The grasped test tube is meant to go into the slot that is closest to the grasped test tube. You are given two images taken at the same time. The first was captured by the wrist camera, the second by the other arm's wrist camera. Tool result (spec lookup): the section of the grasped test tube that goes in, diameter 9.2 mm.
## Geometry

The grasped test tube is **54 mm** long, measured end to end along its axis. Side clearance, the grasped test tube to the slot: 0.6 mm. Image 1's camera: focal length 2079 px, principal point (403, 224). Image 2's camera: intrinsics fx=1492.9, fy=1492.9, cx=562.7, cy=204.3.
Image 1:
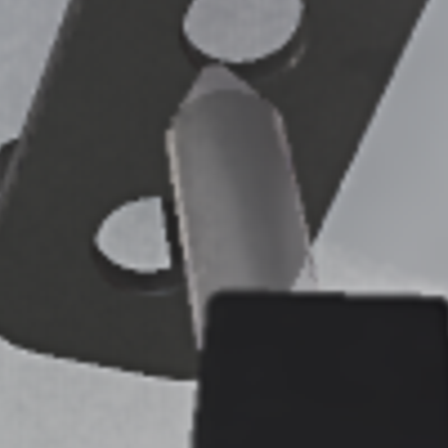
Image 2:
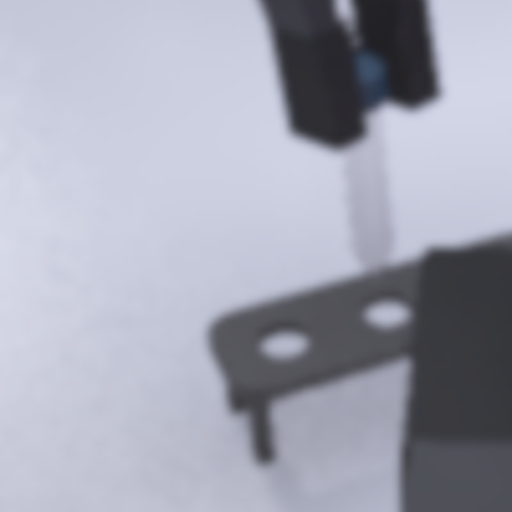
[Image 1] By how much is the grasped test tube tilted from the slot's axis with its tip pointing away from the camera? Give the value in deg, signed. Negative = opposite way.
-3
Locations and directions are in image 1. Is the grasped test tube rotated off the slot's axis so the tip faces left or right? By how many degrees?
right, 1 deg
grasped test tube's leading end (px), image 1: (214, 75)
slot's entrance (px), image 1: (245, 30)
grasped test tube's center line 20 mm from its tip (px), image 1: (243, 231)
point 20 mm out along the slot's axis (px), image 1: (277, 163)
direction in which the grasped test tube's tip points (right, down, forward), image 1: [-0.18, -0.63, 0.75]
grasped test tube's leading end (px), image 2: (375, 275)
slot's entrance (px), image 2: (386, 307)
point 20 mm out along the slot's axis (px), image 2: (384, 235)
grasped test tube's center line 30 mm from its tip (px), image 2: (364, 165)
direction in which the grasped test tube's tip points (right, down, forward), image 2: [0.00, 0.78, 0.62]
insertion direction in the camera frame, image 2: [-0.04, 0.81, 0.59]
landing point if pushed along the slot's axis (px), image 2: (376, 300)
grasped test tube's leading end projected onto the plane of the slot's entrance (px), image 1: (205, 30)
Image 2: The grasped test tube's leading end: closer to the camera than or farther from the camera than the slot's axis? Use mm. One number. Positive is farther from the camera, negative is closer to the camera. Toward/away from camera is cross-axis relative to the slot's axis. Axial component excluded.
3
